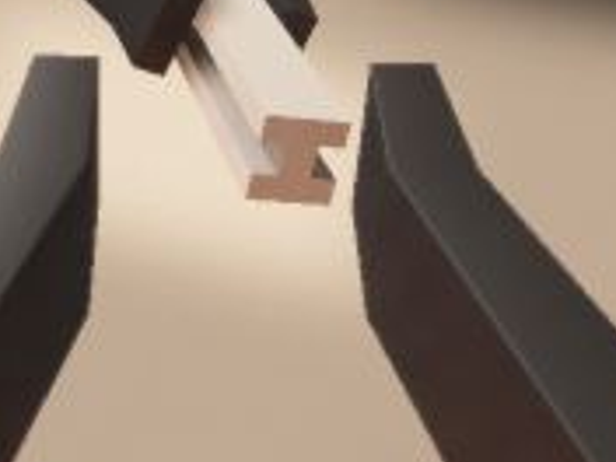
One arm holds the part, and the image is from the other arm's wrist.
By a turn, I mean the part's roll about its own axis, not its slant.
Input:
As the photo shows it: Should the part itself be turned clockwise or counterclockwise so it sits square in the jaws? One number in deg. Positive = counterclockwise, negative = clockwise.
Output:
-12
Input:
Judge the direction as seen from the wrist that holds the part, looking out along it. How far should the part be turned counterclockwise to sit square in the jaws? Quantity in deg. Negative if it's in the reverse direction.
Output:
12
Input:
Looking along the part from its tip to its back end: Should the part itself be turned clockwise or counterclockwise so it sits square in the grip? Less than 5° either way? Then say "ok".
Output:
Clockwise
